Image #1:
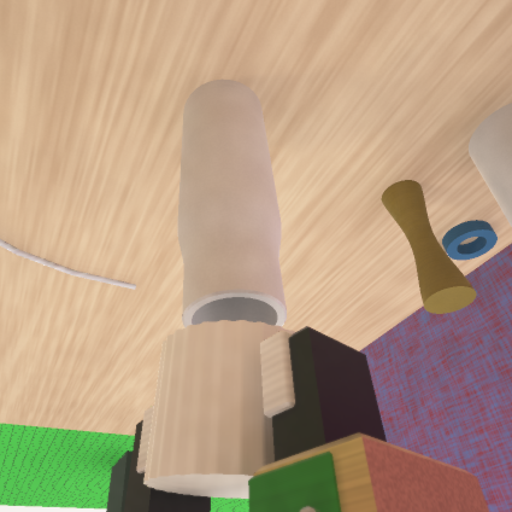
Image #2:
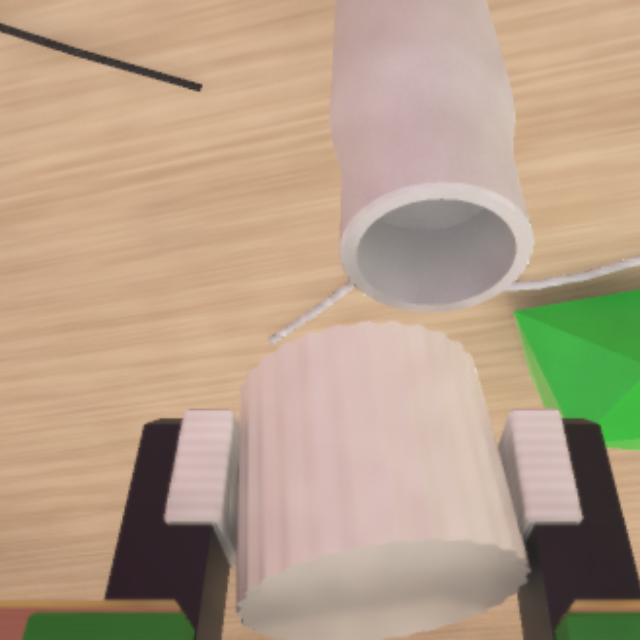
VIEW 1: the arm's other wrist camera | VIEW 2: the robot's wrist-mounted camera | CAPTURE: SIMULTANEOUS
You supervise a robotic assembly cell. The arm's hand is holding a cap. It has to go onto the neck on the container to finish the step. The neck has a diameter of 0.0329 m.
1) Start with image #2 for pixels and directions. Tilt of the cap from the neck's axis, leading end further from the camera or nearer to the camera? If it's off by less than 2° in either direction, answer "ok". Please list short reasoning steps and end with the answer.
If it were straight, the cap would be seen about 60° from end-on
It's seen about 60° from end-on
Its rear end leans 60 - 60 = 0°
Final answer: ok
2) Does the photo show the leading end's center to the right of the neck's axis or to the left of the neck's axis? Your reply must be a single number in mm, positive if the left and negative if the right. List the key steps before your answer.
Leading end at (359, 392), neck at (436, 255)
Gap along the axis ≈ 19.0 mm
Pushed straight on, it lands at (359, 297)
Its miss has a component of 78.5 px to the left
Scale that way ≈ 5.73 px/mm
Offset = 78.5 / 5.73 = 13.7 mm
Final answer: 13.7
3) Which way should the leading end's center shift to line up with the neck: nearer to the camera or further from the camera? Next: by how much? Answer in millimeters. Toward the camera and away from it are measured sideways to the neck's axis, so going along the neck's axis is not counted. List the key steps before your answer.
Image #2: leading end at (359, 392), neck at (436, 255)
Image #1: leading end at (237, 352), neck at (234, 321)
Let g be the gap along the axis, d the offset away from image #2's camera, and s the offset to the right in image #2
s ≈ -13.7 mm
In image #2 it looks 20.4 mm out along the axis: 0.76 g + 0.65 d + 0.05 s = 20.4
In image #1 it looks 7.9 mm out along the axis: 0.87 g - 0.3 d + 0.4 s = 7.9
Solving: g = 18.9 mm, d = 10.3 mm
Final answer: nearer, 10.3 mm
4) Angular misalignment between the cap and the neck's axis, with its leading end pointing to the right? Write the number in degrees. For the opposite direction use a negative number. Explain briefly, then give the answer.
Leading end at (359, 392)
20 mm back along its center line: (375, 522)
If it were straight, that would be at (359, 523)
The difference has a component of 16.4 px to the right
At about 7.2 px/mm, that's 16.4 / 7.2 = 2.3 mm
Its rear end leans asin(2.3 / 20) = 7° that way, so its leading end points to the left
Final answer: -7
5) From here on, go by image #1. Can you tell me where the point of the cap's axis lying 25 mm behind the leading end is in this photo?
(234, 464)
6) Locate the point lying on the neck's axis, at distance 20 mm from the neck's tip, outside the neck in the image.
(238, 384)
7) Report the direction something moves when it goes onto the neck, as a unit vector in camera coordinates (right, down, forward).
[-0.04, -0.73, 0.68]
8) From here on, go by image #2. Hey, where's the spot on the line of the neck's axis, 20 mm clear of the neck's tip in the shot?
(447, 358)
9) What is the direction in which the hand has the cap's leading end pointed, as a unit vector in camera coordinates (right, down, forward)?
[-0.11, -0.67, 0.73]
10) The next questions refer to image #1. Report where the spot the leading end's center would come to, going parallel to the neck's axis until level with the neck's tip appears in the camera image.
(233, 289)
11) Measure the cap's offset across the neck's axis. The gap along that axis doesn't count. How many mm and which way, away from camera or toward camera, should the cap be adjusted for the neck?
17.2 mm away from the camera.
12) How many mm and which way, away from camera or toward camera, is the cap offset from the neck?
17.2 mm toward the camera.
